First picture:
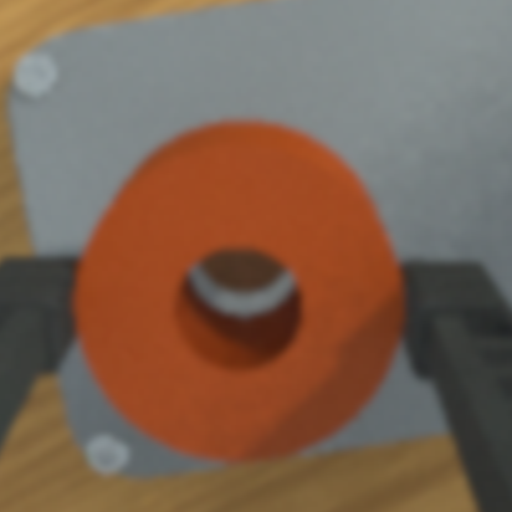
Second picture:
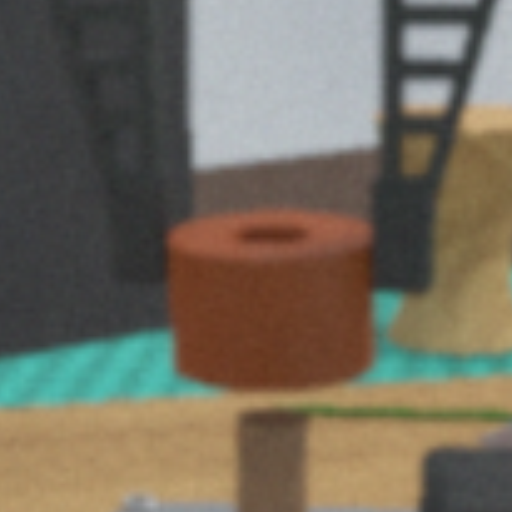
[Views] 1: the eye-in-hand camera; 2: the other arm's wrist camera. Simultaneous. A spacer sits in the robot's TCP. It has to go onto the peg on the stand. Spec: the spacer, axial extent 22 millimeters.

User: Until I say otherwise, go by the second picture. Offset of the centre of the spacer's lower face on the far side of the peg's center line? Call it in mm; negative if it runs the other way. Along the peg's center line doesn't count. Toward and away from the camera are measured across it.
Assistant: 0.0
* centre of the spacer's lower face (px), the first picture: [243, 260]
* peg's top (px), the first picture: [243, 246]
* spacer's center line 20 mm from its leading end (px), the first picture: [239, 304]
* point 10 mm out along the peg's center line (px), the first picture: [243, 262]
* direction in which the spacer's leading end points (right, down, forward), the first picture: [0.01, -0.30, 0.95]
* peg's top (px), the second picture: [272, 417]
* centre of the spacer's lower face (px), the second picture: [273, 363]
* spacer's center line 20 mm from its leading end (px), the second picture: [271, 246]
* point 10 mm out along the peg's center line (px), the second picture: [273, 359]
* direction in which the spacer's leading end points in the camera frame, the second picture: [0.03, 0.92, 0.40]
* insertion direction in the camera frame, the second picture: [0.00, 0.93, 0.37]
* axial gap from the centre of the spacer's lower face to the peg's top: 9.3 mm
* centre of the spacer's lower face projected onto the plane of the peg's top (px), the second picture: [272, 417]
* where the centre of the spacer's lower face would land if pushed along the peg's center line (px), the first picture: [243, 246]
